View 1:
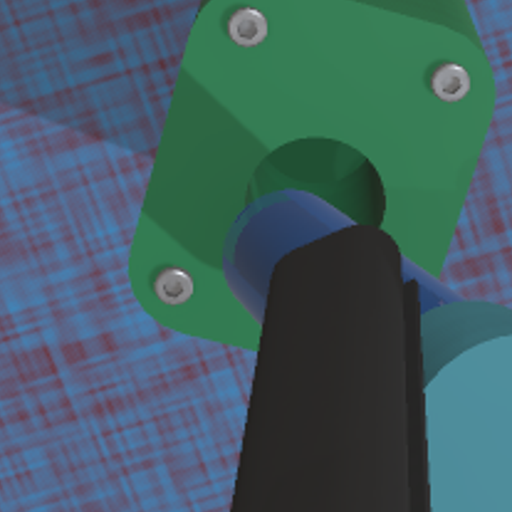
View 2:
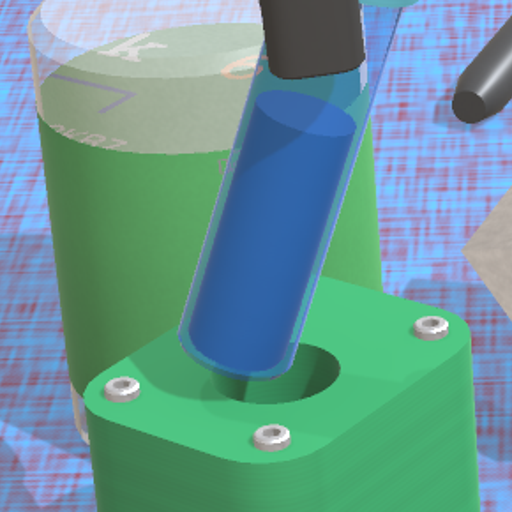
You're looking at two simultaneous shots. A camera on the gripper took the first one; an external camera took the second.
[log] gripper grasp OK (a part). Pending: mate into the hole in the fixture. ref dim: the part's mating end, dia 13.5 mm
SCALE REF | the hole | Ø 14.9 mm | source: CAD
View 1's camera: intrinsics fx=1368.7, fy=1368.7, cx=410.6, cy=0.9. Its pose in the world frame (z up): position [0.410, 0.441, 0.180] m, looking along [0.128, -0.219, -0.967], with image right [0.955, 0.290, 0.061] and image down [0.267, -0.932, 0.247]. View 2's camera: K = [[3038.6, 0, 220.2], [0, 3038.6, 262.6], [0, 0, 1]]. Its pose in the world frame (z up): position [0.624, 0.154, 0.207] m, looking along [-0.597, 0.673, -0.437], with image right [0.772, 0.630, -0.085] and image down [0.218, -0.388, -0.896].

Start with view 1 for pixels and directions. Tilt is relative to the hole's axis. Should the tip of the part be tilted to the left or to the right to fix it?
The tip should be tilted to the right.

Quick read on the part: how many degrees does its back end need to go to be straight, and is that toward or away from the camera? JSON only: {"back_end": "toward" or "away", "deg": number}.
{"back_end": "away", "deg": 10}

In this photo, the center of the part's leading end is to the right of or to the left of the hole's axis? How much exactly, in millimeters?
3 mm left

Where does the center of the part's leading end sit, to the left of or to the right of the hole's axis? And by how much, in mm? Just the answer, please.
3 mm left

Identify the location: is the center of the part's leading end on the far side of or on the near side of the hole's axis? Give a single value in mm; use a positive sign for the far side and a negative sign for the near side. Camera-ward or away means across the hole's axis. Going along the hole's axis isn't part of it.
4
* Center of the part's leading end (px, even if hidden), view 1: (283, 251)
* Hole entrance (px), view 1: (315, 203)
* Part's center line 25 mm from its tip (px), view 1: (362, 321)
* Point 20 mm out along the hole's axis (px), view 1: (314, 287)
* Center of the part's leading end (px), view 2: (232, 354)
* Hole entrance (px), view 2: (275, 372)
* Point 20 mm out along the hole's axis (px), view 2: (261, 214)
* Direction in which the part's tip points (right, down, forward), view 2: [-0.26, 0.88, 0.40]
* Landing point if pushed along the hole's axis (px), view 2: (235, 384)
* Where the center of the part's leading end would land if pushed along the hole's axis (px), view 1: (284, 236)
